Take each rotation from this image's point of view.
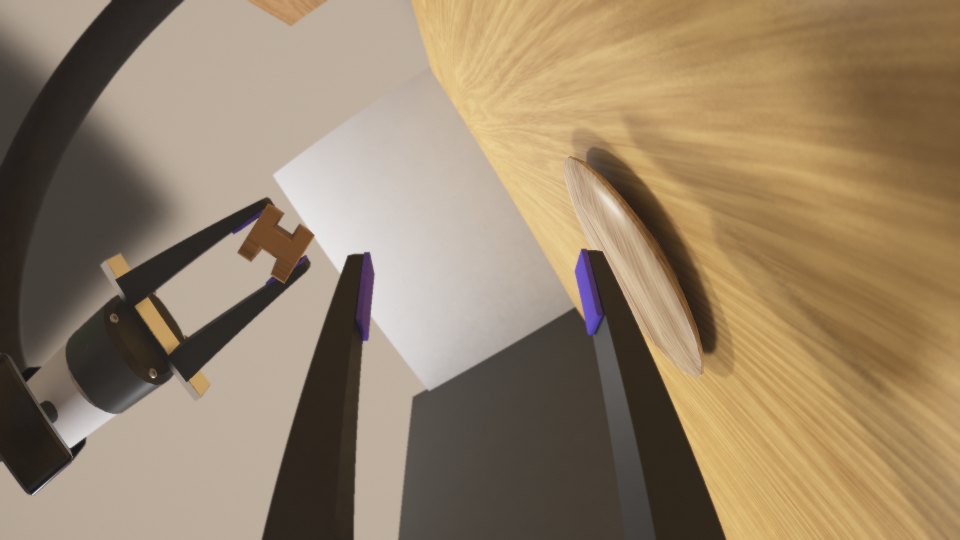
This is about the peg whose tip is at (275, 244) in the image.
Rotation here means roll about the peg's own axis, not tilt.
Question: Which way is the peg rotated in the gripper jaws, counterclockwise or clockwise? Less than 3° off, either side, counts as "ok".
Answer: Counterclockwise
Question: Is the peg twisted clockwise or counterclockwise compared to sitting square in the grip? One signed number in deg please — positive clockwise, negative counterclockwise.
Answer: -24
